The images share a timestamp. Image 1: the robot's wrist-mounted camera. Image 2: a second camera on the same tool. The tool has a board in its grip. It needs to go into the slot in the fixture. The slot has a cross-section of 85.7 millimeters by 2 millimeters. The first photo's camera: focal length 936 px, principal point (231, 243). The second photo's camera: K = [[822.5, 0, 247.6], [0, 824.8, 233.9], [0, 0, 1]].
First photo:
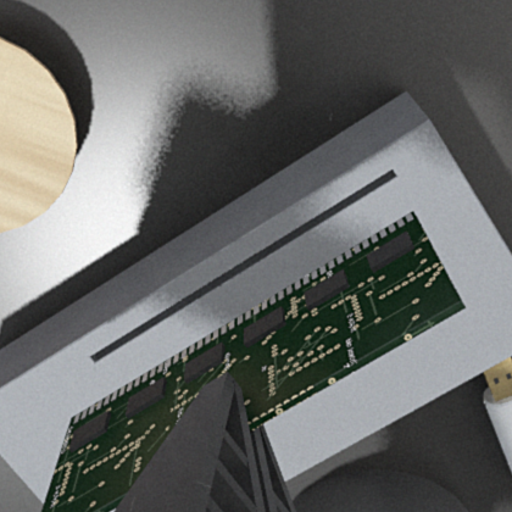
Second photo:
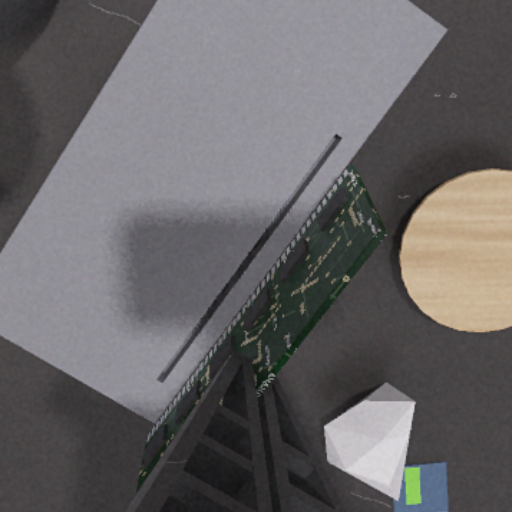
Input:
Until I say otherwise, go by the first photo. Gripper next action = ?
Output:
It's lined up and straight, so slide it straight in.
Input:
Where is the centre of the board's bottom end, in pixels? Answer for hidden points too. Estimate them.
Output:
(236, 321)
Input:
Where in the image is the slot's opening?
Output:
(237, 270)
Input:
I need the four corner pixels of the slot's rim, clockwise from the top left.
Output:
(95, 353), (386, 173), (391, 180), (100, 359)
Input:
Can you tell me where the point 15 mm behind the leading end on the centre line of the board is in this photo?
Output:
(236, 354)
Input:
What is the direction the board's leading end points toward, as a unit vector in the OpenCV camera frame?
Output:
[0.01, -0.35, 0.93]
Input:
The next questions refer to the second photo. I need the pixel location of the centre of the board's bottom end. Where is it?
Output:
(245, 309)
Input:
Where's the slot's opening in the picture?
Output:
(244, 265)
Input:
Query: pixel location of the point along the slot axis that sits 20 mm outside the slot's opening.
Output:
(244, 296)
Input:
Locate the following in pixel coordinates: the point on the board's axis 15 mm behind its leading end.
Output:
(245, 338)
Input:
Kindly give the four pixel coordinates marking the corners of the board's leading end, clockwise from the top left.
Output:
(344, 170), (350, 174), (156, 433), (151, 430)
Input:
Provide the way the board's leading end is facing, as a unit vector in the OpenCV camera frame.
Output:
[-0.01, -0.34, 0.94]
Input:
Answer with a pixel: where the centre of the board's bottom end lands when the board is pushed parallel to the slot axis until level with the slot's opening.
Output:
(244, 265)
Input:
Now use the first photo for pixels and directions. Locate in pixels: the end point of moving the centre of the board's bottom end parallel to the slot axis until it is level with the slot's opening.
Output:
(237, 270)
